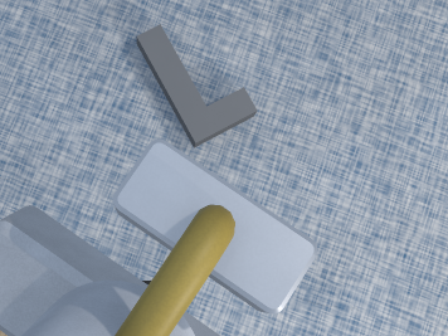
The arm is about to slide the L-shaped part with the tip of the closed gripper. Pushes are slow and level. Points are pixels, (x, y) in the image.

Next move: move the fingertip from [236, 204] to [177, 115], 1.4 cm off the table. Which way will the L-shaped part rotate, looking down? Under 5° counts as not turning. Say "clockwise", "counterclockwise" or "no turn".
clockwise
